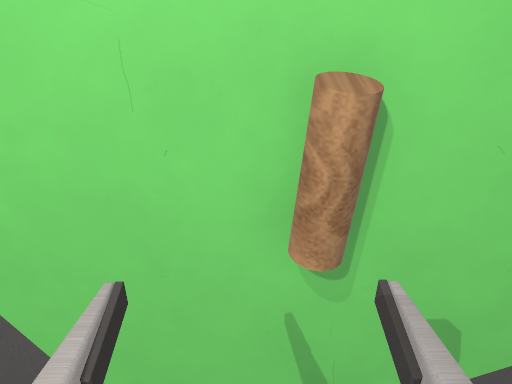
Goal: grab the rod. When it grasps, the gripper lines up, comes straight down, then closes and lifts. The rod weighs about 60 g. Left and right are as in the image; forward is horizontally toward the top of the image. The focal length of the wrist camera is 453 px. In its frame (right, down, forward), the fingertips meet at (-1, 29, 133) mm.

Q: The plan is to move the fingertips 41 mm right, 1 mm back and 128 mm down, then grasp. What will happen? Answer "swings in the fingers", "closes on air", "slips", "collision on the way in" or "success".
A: success

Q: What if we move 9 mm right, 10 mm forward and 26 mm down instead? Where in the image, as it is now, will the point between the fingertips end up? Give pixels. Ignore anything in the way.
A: (278, 213)

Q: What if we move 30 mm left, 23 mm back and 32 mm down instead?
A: (171, 275)

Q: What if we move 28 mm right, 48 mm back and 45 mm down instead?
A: (316, 297)

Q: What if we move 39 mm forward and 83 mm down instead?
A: (250, 74)

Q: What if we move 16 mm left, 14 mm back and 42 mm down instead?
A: (211, 241)

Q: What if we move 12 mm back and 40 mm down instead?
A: (251, 239)
